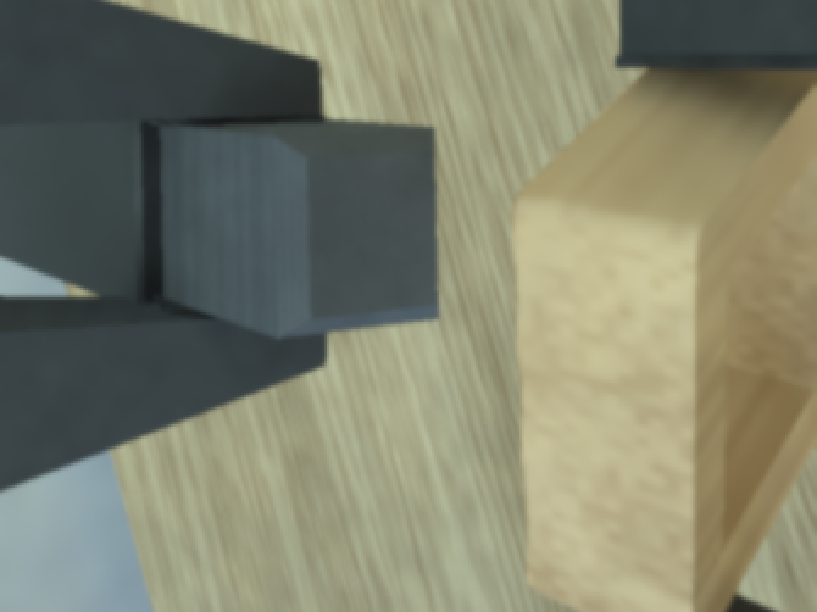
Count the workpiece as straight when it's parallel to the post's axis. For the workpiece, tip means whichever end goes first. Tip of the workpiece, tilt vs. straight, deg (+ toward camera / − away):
21.6°
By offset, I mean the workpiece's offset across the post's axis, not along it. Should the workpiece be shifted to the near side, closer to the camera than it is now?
No
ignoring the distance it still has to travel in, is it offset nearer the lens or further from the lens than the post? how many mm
nearer the lens, 3.8 mm
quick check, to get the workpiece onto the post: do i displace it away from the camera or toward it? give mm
away from the camera, 3.8 mm
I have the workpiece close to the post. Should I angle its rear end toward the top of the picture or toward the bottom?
Top
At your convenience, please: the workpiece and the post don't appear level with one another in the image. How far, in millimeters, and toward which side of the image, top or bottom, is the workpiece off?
Toward the bottom, 1.2 mm
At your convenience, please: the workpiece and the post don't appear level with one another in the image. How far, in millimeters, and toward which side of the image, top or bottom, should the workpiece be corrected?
Toward the top, 1.2 mm
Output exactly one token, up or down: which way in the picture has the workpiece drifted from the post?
down
